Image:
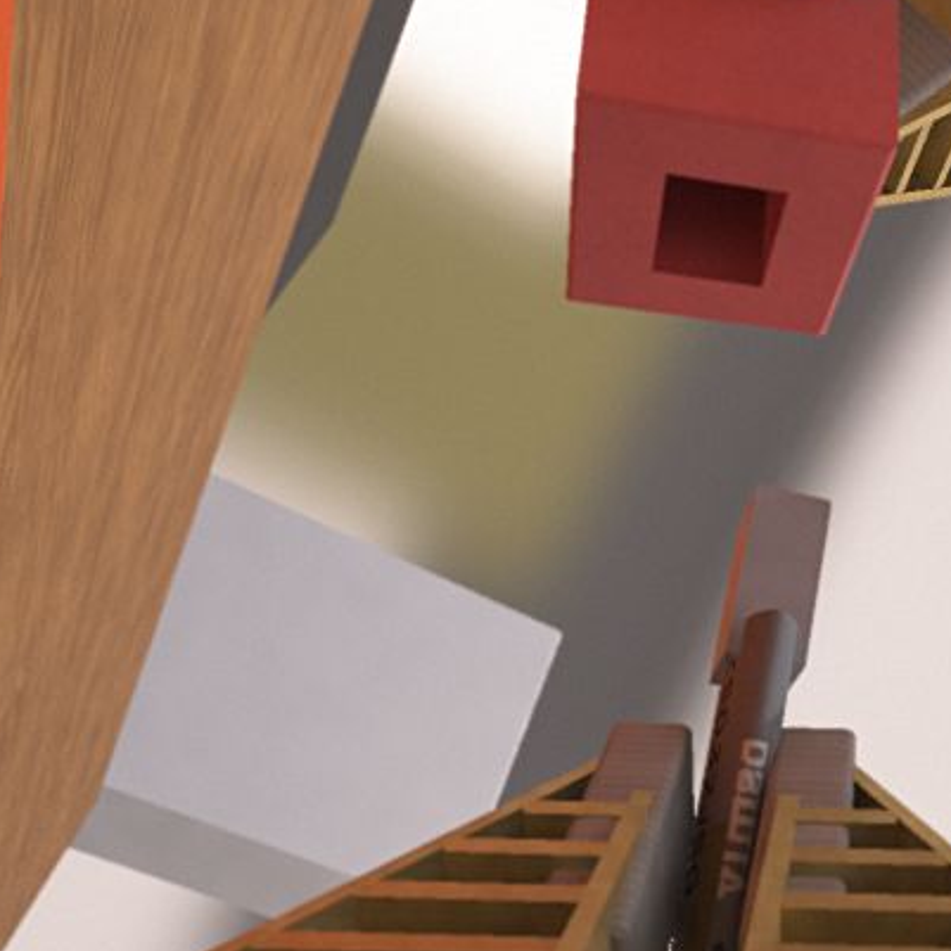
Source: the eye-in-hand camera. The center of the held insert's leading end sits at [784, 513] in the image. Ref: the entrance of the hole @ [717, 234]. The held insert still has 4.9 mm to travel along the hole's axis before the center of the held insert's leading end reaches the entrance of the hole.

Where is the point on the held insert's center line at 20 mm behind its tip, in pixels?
[745, 731]
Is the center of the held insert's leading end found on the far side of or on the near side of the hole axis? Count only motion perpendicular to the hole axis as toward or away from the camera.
far side
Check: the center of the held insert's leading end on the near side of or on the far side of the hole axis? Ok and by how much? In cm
far side, 3.39 cm
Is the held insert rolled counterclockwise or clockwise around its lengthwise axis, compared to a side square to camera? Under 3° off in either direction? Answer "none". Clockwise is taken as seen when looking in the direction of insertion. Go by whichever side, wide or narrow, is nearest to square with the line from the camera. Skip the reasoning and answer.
clockwise
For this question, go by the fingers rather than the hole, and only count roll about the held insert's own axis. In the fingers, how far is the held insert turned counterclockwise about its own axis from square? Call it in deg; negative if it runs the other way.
-14
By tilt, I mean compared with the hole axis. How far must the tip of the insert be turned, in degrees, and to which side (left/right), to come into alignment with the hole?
7 degrees, left
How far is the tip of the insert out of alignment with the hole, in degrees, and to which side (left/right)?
7 degrees, right
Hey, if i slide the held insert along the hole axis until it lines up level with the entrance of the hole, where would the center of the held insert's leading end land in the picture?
[786, 463]
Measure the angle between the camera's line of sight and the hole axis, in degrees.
55°
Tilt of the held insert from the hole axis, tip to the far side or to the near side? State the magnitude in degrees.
far side, 1°
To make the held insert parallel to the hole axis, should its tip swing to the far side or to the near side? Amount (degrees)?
near side, 1°
